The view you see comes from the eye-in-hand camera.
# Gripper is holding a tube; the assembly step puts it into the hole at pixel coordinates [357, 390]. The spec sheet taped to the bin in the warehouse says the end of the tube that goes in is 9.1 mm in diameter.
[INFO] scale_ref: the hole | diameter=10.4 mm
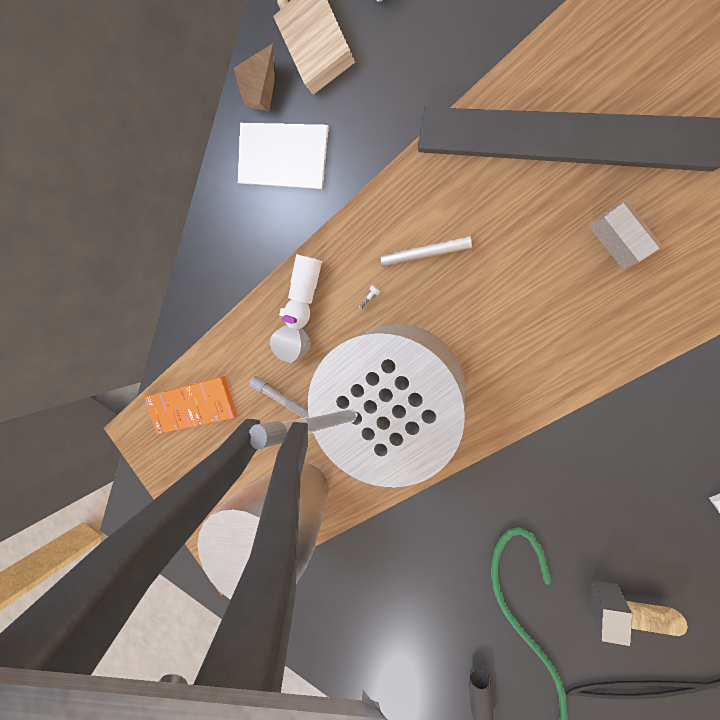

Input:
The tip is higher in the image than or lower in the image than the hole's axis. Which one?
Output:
Lower

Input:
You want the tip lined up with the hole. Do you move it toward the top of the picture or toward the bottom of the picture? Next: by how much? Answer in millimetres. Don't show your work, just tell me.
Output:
Up, 12 mm

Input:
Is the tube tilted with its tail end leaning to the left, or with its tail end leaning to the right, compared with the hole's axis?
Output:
Left

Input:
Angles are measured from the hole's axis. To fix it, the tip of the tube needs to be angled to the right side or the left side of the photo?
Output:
It needs to be angled to the left side.

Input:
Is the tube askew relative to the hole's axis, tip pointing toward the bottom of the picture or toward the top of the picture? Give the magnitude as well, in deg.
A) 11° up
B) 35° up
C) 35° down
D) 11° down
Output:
D

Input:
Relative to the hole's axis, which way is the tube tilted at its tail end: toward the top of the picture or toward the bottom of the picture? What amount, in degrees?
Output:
Up, 11°
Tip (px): (356, 414)
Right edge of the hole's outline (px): (364, 391)
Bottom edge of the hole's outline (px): (357, 397)
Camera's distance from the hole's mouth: 26.1 cm
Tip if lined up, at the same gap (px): (350, 397)
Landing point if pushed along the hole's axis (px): (362, 406)
